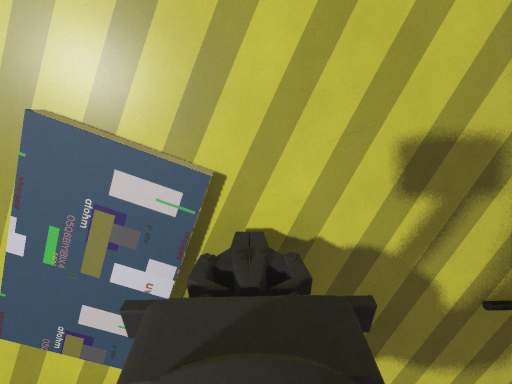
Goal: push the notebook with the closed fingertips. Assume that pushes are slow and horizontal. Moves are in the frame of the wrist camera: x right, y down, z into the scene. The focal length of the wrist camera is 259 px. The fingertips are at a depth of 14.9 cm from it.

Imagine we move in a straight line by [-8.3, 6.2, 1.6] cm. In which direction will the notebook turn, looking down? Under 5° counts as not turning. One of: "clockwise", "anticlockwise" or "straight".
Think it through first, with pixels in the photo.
The push goes from [249, 246] to [119, 338].
In the photo, it goes mostly left.
The center of mass is at [99, 257].
The push's line passes below the center of mass.
Pushing left, below the center of mass, turns it clockwise.
Answer: clockwise
